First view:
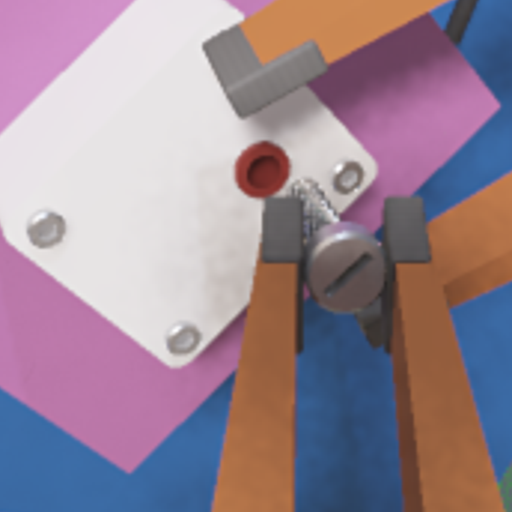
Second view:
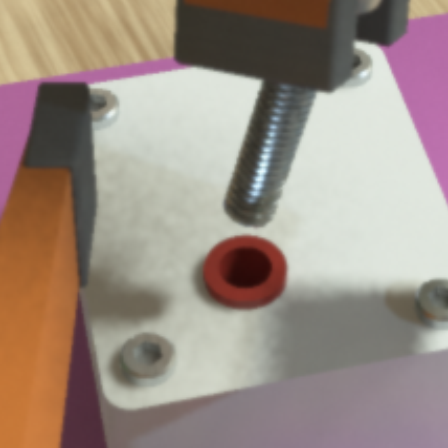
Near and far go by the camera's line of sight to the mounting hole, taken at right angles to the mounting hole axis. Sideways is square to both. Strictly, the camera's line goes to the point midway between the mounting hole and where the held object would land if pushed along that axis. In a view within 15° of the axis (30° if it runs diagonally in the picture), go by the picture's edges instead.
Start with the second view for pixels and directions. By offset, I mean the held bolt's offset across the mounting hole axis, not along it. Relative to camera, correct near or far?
Far
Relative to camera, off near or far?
Near
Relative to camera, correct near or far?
Far
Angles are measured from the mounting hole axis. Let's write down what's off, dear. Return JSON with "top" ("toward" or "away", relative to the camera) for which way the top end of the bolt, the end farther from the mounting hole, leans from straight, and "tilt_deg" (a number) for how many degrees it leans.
{"top": "away", "tilt_deg": 8.2}
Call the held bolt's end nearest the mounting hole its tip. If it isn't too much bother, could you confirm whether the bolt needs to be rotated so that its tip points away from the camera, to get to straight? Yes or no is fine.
Yes
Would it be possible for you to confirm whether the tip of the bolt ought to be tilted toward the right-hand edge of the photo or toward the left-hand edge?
It ought to be tilted toward the right-hand edge.
